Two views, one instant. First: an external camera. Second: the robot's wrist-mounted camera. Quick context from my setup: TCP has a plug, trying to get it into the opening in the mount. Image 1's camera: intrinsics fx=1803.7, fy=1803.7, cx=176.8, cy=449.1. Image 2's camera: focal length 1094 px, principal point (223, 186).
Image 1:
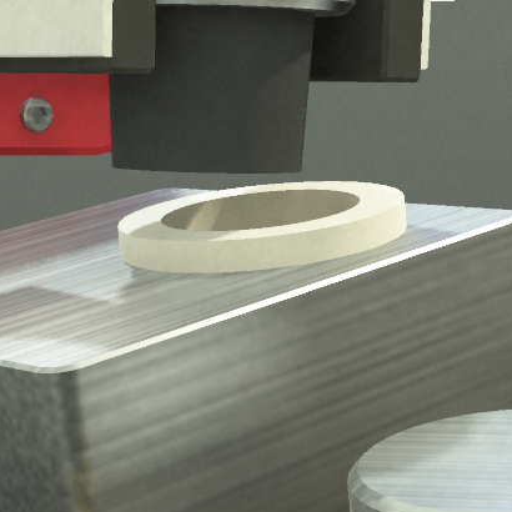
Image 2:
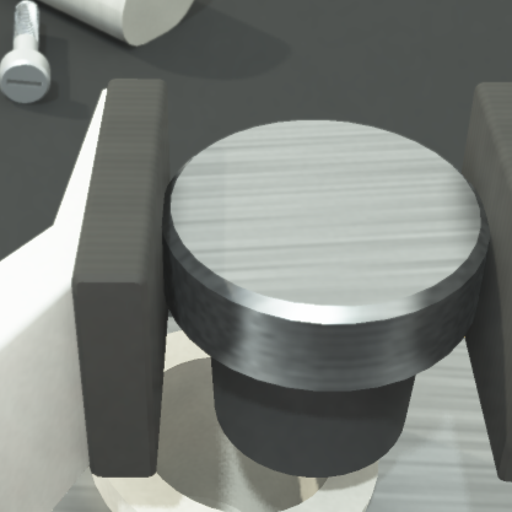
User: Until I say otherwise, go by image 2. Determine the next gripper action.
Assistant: Tilt the plug's top 10° right and 3° away from the camera, pivoting on its bottom. Shift the plug 0.68 cm left and 0.18 cm towards the camera. Then guide it straight in.
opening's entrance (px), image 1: (260, 209)
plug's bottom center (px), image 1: (206, 169)
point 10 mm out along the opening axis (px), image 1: (251, 121)
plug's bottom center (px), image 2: (309, 401)
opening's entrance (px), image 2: (236, 430)
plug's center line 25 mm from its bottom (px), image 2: (323, 220)
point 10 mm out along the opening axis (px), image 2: (254, 366)
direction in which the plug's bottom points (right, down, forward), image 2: [0.00, 0.81, 0.59]
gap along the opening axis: 0.59 cm
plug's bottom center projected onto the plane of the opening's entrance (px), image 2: (297, 437)
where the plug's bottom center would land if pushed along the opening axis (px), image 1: (212, 221)
